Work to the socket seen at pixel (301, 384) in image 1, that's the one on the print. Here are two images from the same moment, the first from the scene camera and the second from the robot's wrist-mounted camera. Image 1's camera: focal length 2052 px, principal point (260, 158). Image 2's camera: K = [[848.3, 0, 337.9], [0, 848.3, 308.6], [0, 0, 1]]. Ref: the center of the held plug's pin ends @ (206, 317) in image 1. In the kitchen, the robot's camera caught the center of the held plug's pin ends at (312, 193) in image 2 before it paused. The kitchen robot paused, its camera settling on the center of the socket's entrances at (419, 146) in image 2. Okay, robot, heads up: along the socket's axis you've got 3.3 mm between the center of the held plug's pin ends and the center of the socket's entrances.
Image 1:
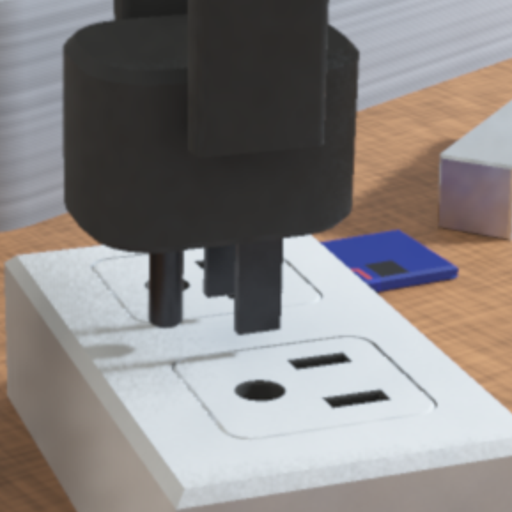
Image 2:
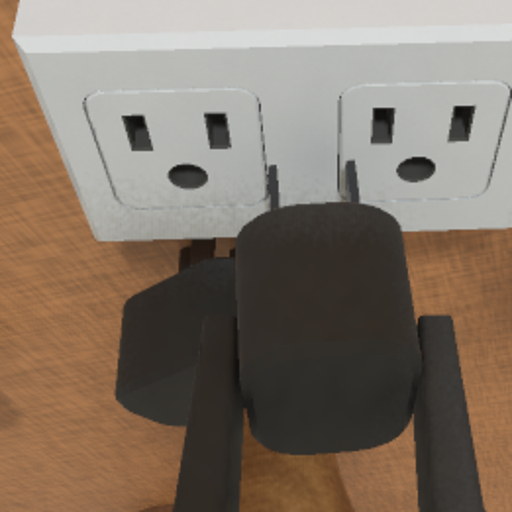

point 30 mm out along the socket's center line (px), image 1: (307, 169)
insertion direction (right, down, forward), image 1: [-0.02, 0.95, 0.31]
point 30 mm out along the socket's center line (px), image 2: (438, 301)
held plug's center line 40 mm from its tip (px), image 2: (332, 408)
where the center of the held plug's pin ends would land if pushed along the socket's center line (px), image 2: (311, 177)
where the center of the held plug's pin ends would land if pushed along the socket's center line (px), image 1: (205, 339)
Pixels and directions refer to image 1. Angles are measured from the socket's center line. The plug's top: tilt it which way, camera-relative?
Away from the camera.
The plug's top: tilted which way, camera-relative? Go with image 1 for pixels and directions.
Toward the camera.
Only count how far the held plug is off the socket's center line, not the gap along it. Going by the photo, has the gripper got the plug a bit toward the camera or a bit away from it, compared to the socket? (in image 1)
A bit away from the camera, 14 mm.
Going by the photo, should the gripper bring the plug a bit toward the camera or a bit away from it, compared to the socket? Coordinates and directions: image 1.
A bit toward the camera, 14 mm.
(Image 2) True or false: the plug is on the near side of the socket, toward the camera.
False
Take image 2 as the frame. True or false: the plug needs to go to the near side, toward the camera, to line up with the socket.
True
